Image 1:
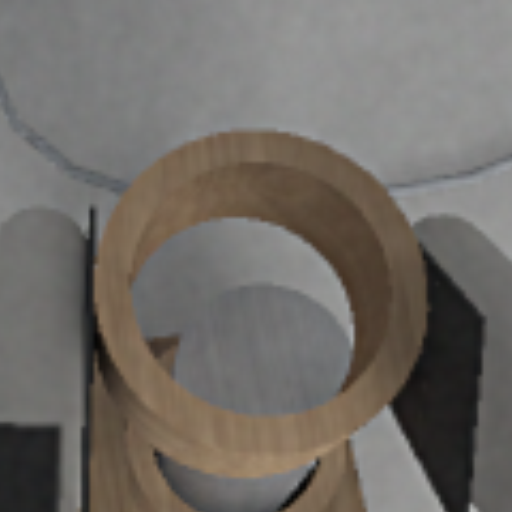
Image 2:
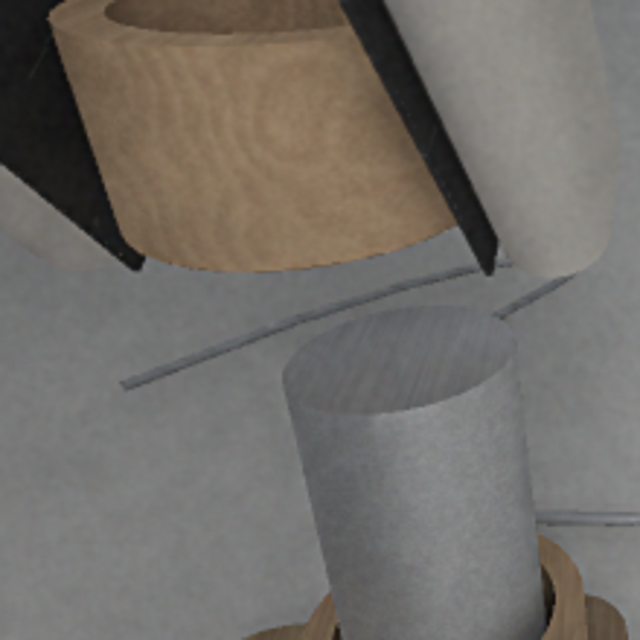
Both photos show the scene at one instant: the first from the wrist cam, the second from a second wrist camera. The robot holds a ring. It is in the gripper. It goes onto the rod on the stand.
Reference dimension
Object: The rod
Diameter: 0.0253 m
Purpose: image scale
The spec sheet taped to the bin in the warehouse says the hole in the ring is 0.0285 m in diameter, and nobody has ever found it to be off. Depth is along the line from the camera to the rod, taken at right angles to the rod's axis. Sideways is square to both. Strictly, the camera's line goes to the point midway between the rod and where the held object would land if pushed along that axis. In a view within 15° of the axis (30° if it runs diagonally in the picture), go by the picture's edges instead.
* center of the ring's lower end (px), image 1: [239, 327]
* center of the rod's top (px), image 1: [266, 371]
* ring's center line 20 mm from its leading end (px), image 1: [260, 287]
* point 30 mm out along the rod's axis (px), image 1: [298, 305]
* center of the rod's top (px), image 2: [403, 354]
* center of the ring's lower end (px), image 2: [323, 193]
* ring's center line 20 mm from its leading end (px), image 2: [282, 8]
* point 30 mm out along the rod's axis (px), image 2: [361, 104]
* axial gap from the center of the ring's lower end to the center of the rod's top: 19.9 mm
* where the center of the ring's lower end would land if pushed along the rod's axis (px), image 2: [354, 352]
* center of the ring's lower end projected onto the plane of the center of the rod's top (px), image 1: [224, 369]

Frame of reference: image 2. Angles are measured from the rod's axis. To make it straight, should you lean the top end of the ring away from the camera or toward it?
away

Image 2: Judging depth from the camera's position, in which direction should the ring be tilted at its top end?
Away from the camera's position

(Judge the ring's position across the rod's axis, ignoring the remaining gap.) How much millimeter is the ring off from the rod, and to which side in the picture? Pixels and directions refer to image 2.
5.2 mm to the left

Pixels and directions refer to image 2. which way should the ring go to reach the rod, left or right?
right

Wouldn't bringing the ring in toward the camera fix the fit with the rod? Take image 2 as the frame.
Yes

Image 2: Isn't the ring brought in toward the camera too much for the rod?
No
